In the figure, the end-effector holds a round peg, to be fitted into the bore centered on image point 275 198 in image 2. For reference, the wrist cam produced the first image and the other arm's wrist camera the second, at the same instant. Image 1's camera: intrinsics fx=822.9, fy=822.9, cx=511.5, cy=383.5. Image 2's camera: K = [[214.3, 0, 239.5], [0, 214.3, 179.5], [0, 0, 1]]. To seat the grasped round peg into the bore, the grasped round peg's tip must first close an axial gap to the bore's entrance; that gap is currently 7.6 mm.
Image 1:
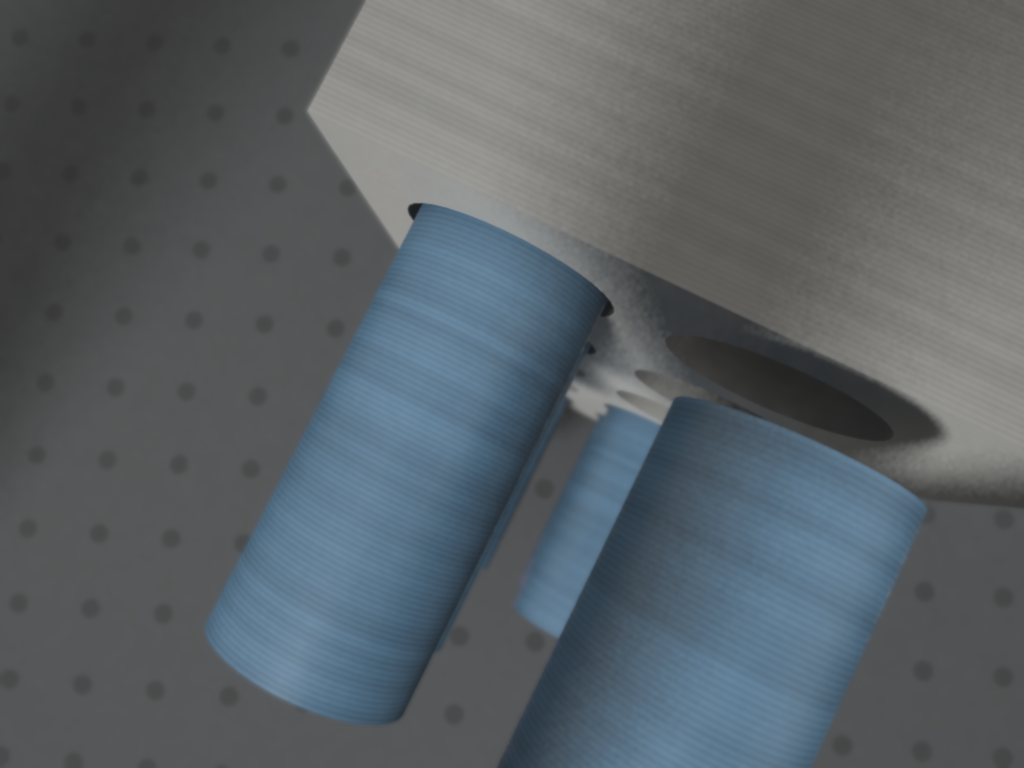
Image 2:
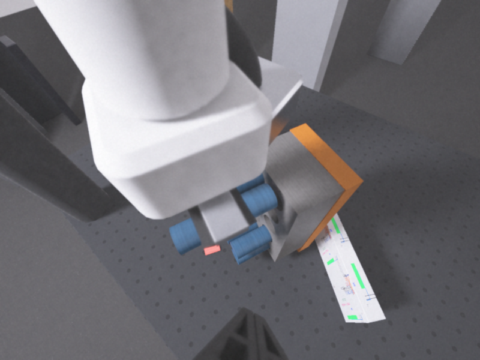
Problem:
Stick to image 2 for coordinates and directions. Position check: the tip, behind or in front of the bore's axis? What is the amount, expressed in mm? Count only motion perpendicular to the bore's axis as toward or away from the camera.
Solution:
14.0 mm in front
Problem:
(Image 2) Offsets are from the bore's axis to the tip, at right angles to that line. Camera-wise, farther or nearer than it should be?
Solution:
Nearer
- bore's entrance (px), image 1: [773, 388]
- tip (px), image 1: [792, 454]
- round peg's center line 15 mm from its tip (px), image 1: [719, 610]
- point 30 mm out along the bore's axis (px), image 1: [651, 647]
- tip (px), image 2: [270, 195]
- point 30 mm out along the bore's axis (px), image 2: [246, 213]
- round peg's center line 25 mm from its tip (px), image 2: [244, 207]
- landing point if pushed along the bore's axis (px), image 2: [277, 191]
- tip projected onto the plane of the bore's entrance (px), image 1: [828, 377]
